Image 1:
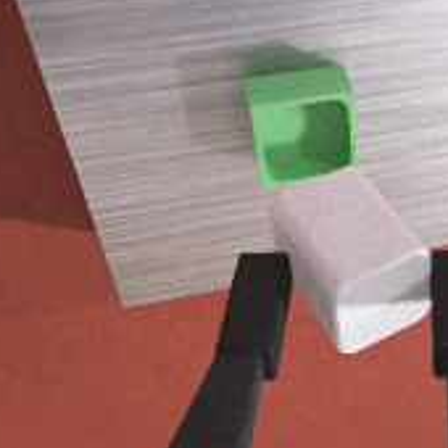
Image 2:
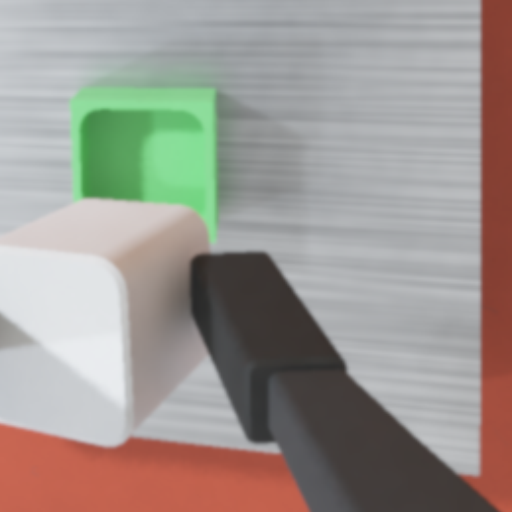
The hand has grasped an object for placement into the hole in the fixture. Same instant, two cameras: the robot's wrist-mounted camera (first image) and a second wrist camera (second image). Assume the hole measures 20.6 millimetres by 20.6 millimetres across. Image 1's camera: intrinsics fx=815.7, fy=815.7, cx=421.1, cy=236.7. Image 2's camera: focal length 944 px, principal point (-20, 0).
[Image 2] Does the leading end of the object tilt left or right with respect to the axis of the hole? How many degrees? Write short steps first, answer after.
Leading end at (140, 276)
20 mm back along its center line: (71, 323)
If it were straight, that would be at (119, 341)
The difference has a component of 51.2 px left
At about 9.1 px/mm, that's 51.2 / 9.1 = 5.6 mm
Its tail end leans asin(5.6 / 20) = 16° that way, so its leading end points right
Answer: right, 16°

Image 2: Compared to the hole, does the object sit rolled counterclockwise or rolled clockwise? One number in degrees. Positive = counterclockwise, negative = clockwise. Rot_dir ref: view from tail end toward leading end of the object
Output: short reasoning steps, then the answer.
Across its leading end, its midline runs from (136, 205) to (143, 347)
Matched to the hole, that would run from (139, 205) to (140, 346)
So it's rolled about 3° counterclockwise
Answer: 3

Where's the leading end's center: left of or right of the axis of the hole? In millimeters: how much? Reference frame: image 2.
right, 5.2 mm

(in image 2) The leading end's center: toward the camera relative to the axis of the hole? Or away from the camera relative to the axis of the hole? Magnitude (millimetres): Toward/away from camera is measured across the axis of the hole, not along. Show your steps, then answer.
Image 2: leading end at (140, 276), hole at (141, 170)
Image 1: leading end at (317, 215), hole at (307, 141)
Let g be the gap along the axis, d the offset away from image 2's camera, and s the offset to the right in image 2
s ≈ 5.2 mm
In image 2 it looks 12.7 mm out along the axis: 0.28 g + 0.96 d - 0.05 s = 12.7
In image 1 it looks 14.4 mm out along the axis: 0.58 g - 0.7 d - 0.42 s = 14.4
Solving: g = 33.2 mm, d = 3.8 mm
Answer: away, 3.8 mm

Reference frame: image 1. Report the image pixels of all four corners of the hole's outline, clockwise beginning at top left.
(257, 111), (348, 97), (352, 169), (268, 184)

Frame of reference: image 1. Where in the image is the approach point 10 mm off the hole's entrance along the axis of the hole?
(315, 166)

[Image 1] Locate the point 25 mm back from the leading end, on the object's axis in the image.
(380, 297)

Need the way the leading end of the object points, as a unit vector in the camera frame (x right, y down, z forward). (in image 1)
[-0.53, -0.61, 0.58]

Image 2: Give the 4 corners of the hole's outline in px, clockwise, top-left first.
(78, 108), (203, 110), (206, 234), (82, 227)

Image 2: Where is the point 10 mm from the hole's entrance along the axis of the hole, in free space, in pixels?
(134, 187)

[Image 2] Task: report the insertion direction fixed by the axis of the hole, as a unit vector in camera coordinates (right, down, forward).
[0.28, -0.09, 0.96]

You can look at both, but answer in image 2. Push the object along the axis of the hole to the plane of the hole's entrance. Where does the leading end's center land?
(163, 203)

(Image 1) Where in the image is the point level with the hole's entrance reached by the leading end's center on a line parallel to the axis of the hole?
(290, 124)
